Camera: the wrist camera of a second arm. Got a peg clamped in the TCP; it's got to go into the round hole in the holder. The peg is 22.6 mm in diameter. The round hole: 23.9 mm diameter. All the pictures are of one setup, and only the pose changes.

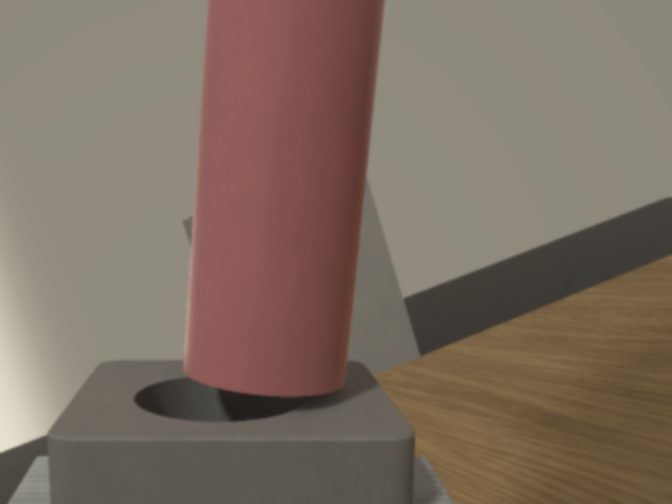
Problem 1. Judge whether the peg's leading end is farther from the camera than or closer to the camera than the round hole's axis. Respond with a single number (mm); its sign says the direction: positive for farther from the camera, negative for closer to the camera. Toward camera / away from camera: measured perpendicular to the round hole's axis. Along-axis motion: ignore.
1.5
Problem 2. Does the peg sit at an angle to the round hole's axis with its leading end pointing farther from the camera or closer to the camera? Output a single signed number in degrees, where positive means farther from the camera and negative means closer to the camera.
0
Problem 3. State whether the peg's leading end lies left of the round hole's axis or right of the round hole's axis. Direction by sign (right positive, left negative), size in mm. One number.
6.1

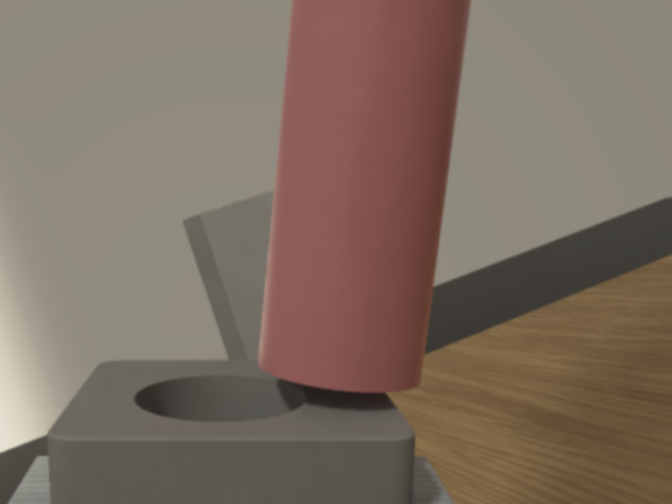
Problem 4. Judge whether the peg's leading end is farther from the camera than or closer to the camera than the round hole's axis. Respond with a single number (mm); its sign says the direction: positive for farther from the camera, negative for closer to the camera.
2.4
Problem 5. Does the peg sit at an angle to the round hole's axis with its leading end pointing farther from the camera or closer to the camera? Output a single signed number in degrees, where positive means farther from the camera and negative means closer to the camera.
-1
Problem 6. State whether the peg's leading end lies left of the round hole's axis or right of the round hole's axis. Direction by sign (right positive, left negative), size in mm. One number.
16.4

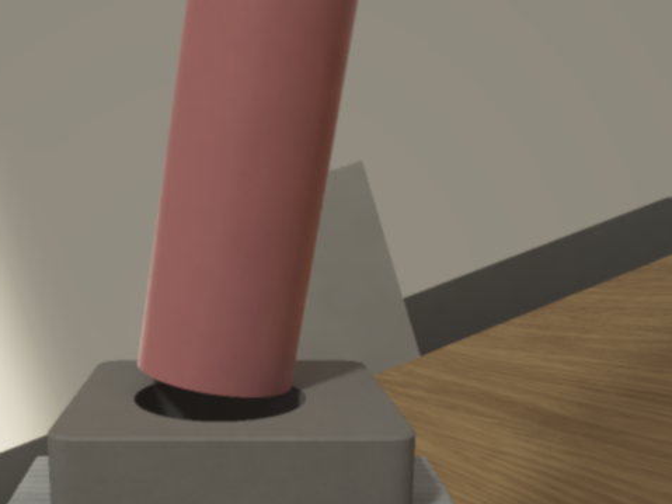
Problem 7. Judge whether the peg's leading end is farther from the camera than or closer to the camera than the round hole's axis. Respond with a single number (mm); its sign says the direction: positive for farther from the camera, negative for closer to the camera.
5.7
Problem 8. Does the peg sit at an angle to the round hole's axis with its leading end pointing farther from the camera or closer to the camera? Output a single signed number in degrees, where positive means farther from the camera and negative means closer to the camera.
0
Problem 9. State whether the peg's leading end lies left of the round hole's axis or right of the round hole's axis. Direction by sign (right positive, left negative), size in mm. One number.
-0.8

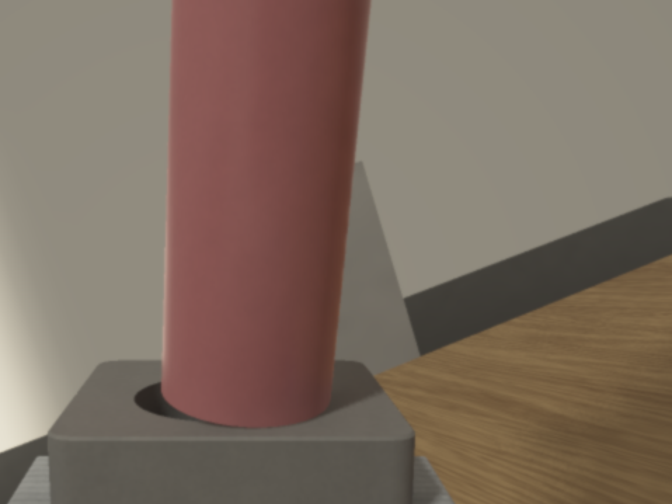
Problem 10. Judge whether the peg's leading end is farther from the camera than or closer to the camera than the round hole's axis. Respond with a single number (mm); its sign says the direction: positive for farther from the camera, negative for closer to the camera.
-3.6
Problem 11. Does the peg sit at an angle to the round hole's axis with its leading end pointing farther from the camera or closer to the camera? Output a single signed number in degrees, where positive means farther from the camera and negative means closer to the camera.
8
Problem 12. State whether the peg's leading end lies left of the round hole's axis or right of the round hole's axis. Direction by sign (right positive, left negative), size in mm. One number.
3.5
